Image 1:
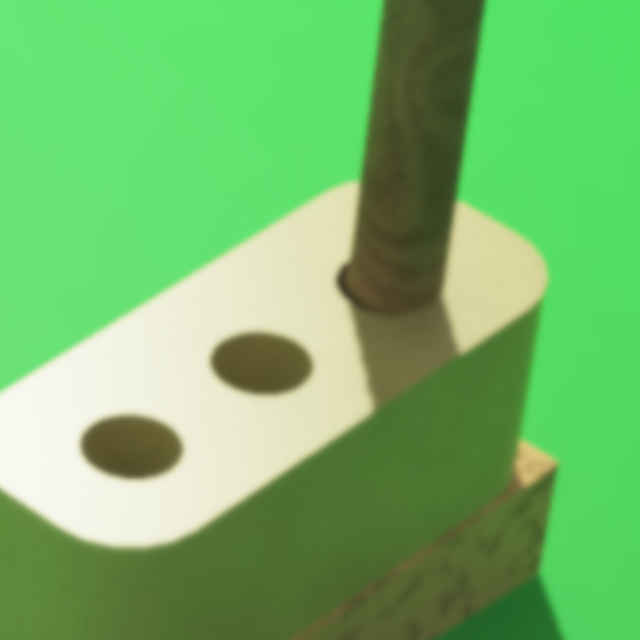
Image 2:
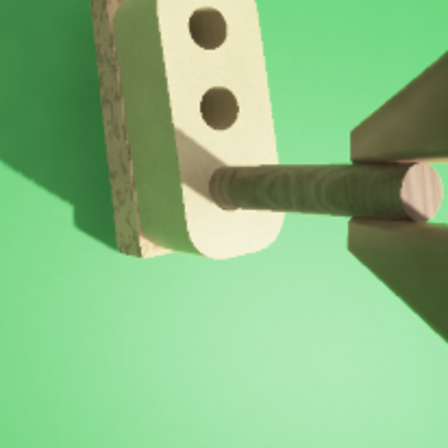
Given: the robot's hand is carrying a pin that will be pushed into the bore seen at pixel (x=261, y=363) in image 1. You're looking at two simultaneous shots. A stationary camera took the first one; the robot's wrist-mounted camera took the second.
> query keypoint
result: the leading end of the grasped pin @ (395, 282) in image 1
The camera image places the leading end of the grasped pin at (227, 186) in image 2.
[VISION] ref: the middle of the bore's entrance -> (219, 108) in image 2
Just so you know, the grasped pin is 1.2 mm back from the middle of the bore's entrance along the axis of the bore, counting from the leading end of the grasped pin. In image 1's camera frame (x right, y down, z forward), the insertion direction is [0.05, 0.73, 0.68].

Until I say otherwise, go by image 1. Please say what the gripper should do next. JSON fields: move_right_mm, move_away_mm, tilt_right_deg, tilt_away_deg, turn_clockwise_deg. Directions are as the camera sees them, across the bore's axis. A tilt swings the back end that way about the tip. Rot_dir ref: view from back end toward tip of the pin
{"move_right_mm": -10.1, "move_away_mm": -11.2, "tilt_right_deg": 0, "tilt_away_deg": 0, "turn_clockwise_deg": 0}

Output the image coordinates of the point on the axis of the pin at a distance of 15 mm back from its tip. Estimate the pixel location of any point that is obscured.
(415, 137)

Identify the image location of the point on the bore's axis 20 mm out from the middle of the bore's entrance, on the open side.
(283, 169)

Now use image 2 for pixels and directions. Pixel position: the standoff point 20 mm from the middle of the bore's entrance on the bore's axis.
(279, 99)

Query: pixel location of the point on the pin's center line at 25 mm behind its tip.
(306, 189)

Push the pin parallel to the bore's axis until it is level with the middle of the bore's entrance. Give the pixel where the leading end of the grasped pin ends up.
(223, 186)

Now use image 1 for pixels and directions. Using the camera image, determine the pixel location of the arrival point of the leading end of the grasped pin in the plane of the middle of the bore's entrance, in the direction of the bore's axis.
(394, 293)
